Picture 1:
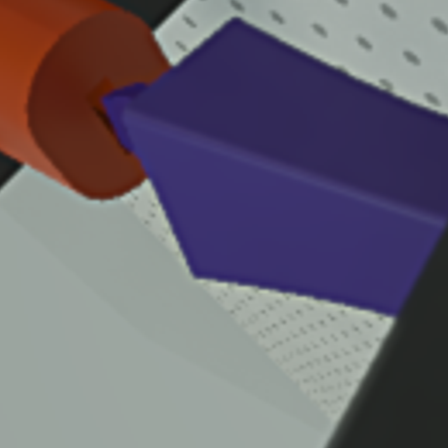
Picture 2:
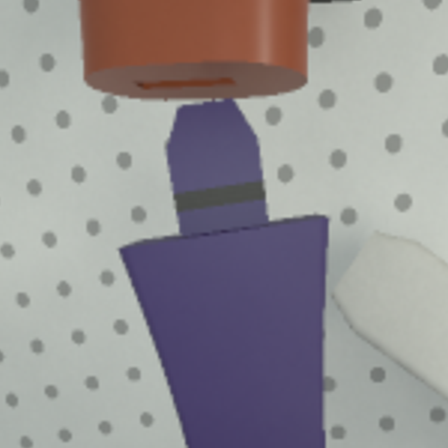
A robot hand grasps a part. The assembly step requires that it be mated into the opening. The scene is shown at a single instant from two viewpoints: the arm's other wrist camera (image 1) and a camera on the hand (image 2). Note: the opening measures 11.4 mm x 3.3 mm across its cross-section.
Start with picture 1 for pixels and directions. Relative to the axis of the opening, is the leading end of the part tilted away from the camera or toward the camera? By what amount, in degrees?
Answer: away, 5 deg
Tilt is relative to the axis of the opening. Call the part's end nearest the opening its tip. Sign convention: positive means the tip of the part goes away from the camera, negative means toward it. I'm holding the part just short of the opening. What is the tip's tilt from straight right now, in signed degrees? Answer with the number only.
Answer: 5
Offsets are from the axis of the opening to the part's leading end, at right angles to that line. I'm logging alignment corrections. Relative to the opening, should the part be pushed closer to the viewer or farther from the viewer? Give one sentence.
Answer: It should be pushed farther from the viewer.
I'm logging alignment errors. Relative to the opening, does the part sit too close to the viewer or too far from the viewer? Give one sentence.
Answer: It sits too close to the viewer.
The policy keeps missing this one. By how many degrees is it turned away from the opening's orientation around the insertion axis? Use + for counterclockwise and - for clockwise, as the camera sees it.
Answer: -13°
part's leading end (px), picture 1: (116, 117)
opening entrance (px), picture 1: (117, 117)
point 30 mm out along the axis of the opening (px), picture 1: (336, 232)
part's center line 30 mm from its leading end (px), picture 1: (348, 194)
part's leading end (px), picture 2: (205, 102)
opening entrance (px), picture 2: (185, 83)
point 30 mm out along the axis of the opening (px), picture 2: (194, 350)
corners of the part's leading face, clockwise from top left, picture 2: (177, 106), (232, 97), (233, 99), (179, 107)
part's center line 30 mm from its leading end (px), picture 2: (245, 364)
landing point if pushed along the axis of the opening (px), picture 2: (205, 80)
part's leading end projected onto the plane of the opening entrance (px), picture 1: (101, 109)
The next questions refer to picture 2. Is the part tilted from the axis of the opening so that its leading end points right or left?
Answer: left
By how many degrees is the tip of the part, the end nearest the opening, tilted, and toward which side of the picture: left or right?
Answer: 8° to the left
